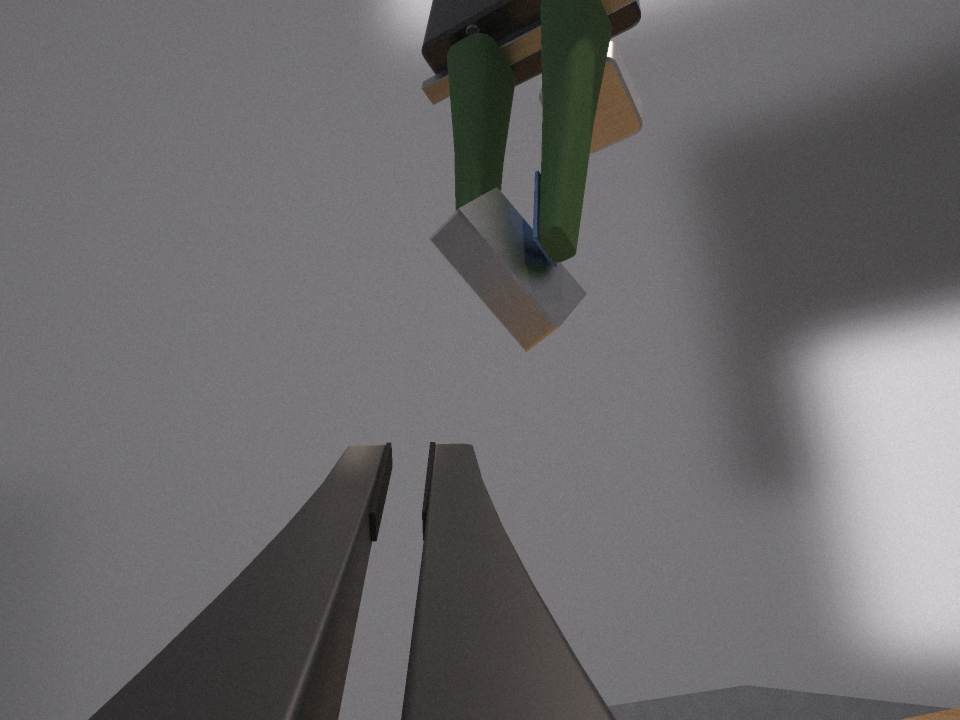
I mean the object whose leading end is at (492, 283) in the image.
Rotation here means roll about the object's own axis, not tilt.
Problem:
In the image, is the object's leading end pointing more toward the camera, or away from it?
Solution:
toward
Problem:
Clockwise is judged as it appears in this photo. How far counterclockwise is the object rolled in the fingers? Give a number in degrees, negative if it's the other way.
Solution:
19
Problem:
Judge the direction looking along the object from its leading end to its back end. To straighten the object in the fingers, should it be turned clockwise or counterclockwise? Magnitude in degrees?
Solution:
19 degrees clockwise
